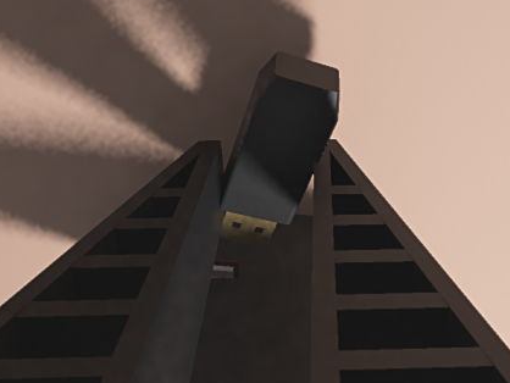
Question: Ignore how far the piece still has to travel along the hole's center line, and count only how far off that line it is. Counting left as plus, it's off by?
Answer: -7.3 mm

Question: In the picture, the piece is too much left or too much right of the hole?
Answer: Too much right

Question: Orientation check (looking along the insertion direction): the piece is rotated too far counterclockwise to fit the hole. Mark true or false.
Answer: True

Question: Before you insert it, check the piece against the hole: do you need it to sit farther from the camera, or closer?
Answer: Closer

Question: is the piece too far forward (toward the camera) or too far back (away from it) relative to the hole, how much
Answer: too far back, 3.3 mm

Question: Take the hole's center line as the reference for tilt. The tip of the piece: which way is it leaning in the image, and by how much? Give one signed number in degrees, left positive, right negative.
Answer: 15°

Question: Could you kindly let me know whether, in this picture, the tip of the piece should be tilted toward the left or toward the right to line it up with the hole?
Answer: The tip should be tilted toward the right.
